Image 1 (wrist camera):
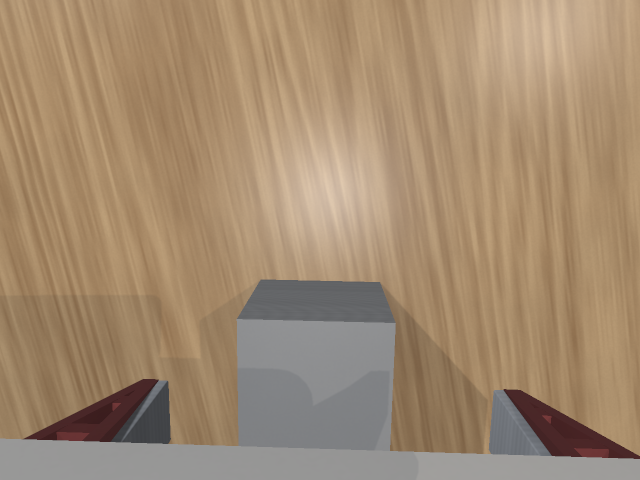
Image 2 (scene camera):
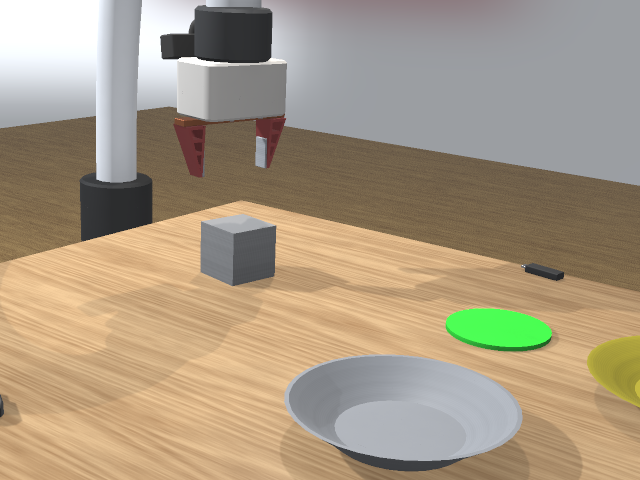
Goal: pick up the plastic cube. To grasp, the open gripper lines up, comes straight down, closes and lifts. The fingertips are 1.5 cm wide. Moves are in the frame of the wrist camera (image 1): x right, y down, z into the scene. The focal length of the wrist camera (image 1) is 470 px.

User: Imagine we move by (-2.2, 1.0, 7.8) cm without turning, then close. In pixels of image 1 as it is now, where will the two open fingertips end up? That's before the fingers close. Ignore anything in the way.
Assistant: (176, 364) and (360, 369)

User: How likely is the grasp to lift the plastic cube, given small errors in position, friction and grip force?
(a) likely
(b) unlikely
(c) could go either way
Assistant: b
